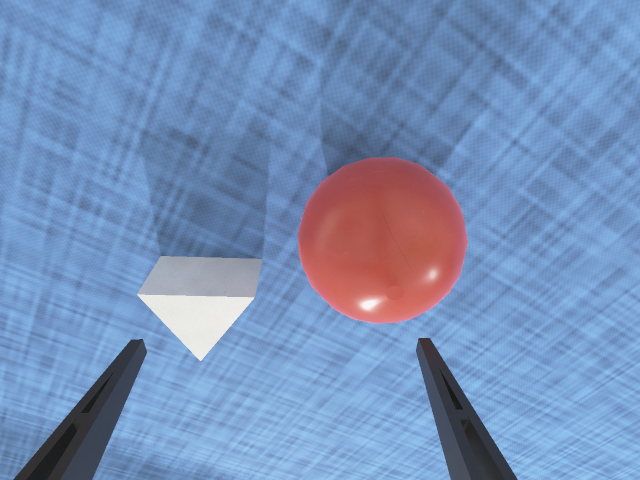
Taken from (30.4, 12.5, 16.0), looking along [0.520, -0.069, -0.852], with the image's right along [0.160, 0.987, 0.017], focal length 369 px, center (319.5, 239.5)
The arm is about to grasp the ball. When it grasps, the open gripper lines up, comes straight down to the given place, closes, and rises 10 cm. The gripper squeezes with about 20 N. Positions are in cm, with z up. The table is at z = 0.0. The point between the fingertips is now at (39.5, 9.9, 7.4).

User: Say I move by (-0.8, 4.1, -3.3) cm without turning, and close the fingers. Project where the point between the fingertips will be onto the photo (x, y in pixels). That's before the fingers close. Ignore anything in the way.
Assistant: (388, 252)

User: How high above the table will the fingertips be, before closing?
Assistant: 4.1 cm

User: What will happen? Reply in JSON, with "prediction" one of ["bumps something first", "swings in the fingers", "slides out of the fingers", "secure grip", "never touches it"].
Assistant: {"prediction": "secure grip"}
